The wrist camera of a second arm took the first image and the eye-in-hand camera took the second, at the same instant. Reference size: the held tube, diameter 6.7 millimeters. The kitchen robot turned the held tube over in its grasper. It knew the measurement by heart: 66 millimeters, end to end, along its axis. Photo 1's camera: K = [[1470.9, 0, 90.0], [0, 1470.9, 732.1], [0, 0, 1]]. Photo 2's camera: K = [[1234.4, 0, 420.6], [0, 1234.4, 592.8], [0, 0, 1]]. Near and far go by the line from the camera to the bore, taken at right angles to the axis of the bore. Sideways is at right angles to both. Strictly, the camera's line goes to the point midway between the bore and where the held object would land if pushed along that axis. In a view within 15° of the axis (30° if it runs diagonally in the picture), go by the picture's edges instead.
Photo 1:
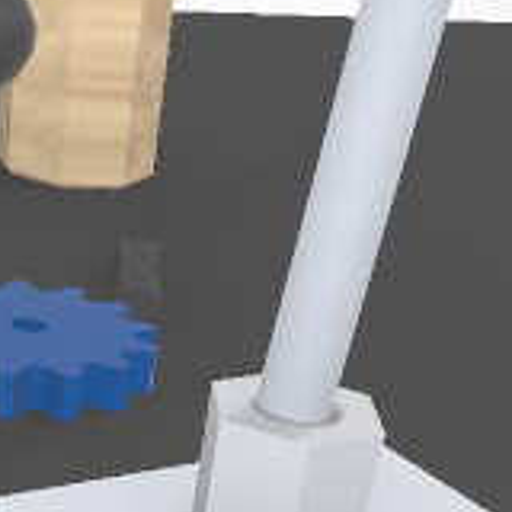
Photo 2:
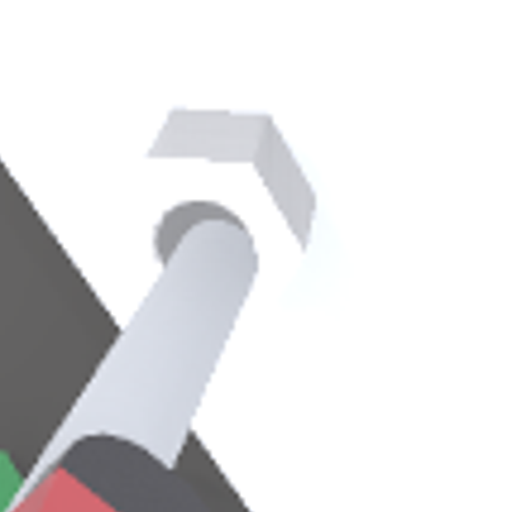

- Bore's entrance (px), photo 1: (296, 406)
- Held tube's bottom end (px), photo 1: (292, 407)
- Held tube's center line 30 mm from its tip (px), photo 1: (392, 49)
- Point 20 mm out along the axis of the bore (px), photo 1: (340, 180)
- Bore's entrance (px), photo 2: (203, 249)
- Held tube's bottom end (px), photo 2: (218, 260)
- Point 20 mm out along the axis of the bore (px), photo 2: (161, 358)
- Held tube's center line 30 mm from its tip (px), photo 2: (140, 405)
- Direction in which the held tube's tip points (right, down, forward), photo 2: [0.03, -0.54, 0.84]
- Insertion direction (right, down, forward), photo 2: [0.01, -0.61, 0.79]
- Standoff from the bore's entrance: 0 mm
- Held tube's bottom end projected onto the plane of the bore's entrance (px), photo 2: (219, 257)
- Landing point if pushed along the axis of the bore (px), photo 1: (291, 412)
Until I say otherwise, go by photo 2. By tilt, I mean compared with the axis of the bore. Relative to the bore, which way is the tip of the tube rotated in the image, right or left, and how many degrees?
Right, 3 degrees
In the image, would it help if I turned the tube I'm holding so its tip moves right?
No
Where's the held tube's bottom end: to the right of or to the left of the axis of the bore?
Right
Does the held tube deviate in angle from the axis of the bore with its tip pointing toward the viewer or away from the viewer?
Away
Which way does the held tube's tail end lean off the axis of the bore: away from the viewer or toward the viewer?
Toward
